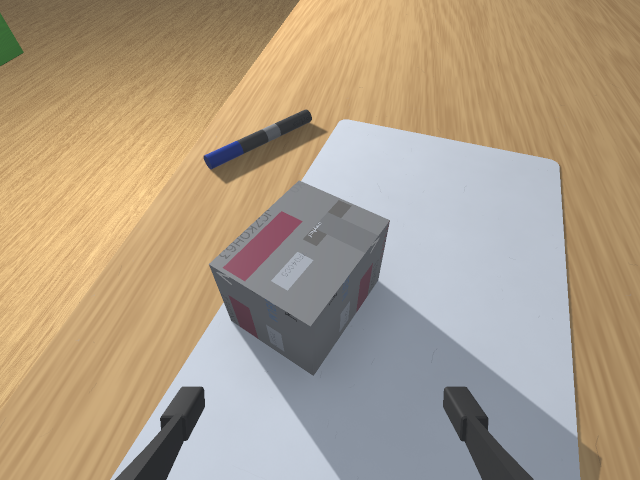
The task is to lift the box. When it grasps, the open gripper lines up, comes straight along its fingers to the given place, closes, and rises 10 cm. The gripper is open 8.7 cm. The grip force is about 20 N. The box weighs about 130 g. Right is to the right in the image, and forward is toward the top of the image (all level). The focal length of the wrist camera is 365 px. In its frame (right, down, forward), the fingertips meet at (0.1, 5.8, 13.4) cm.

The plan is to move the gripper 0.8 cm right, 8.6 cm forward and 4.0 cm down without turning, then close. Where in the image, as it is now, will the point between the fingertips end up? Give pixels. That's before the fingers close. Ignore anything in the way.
(335, 270)

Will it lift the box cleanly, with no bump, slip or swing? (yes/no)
no

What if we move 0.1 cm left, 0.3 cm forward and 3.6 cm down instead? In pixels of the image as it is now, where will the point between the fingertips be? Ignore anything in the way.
(321, 417)
